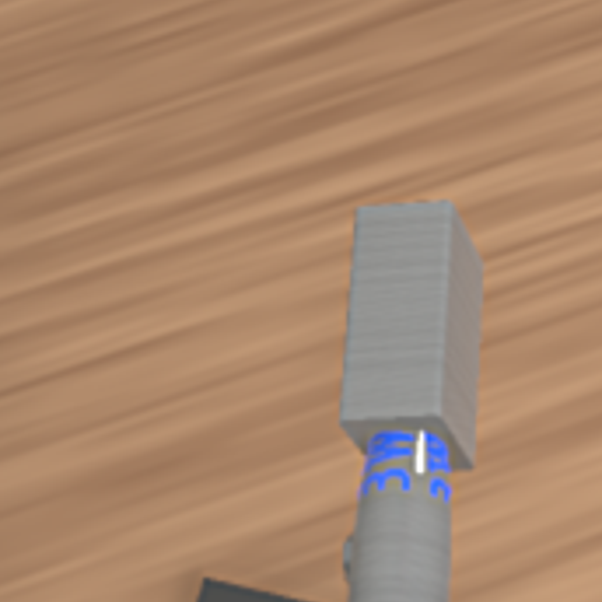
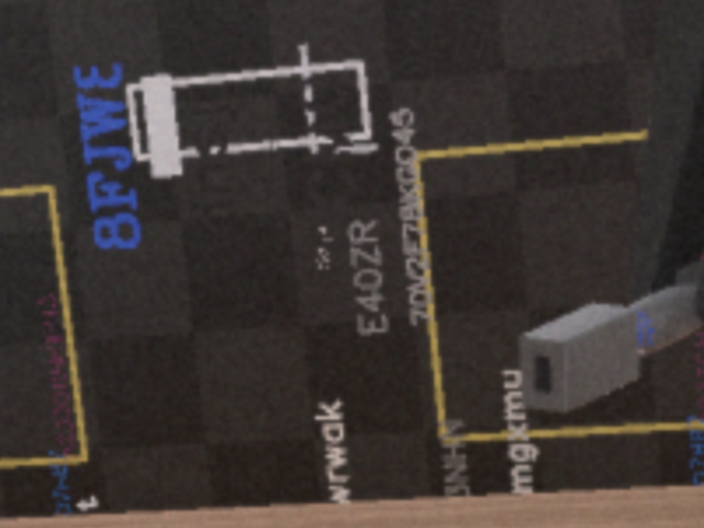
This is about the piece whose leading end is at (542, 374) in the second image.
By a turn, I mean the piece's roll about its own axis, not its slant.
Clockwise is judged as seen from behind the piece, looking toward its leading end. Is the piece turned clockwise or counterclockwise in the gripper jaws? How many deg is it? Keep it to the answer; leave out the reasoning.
Counterclockwise, 6.2°
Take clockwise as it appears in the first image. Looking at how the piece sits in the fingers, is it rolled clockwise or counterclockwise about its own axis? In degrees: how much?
Counterclockwise, 6.2°
